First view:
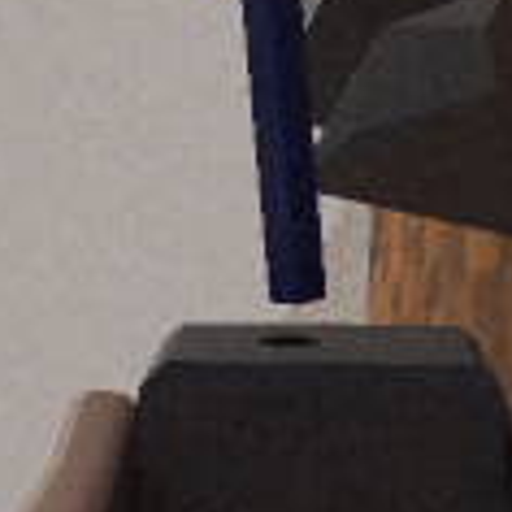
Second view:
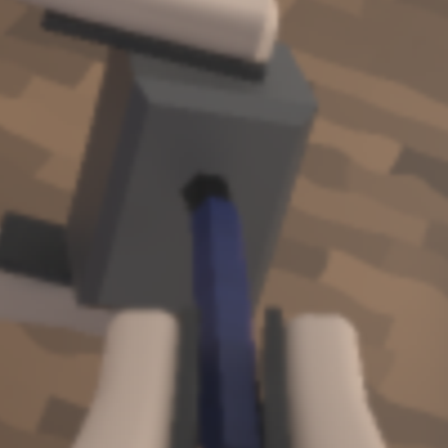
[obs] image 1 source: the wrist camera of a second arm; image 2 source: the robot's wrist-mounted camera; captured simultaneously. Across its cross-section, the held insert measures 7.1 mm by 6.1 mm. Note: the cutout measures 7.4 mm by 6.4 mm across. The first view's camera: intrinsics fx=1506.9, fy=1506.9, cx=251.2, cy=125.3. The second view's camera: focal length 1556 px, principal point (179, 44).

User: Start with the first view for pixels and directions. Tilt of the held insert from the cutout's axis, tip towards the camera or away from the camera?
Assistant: Away
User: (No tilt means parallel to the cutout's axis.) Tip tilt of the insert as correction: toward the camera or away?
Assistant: As correction, the tip should be tilted 9.4° toward the camera.
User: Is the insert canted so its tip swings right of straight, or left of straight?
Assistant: Right
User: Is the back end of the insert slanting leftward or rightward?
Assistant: It slants leftward.
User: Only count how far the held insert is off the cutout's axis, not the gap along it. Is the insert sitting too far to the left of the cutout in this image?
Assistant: No
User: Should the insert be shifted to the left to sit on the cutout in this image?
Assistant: Yes
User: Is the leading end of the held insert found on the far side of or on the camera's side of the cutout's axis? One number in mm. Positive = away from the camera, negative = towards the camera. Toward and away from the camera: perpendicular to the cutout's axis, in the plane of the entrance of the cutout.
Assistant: 0.8
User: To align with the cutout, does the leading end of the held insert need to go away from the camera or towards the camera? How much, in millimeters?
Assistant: 0.8 mm towards
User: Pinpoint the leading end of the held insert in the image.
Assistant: (298, 295)
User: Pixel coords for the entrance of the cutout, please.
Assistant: (288, 341)
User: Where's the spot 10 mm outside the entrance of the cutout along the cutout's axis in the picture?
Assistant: (289, 250)
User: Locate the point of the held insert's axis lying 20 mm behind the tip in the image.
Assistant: (282, 116)
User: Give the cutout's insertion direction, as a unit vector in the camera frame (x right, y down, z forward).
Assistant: [0.00, 1.00, 0.05]
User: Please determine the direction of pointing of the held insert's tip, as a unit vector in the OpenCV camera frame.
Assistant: [0.09, 0.97, 0.21]
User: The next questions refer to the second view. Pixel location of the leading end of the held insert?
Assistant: (216, 220)
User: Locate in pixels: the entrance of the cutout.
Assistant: (206, 194)
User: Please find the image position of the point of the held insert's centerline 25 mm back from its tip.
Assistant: (222, 305)
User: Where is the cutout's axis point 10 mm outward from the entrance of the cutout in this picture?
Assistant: (218, 232)
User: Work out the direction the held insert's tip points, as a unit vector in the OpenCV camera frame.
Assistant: [-0.01, -0.30, 0.95]
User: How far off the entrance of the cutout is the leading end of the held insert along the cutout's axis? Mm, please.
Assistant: 5.0 mm
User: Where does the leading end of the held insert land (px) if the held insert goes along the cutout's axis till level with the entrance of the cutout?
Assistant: (210, 201)
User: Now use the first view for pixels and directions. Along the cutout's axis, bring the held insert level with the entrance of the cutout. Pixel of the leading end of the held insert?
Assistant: (297, 339)
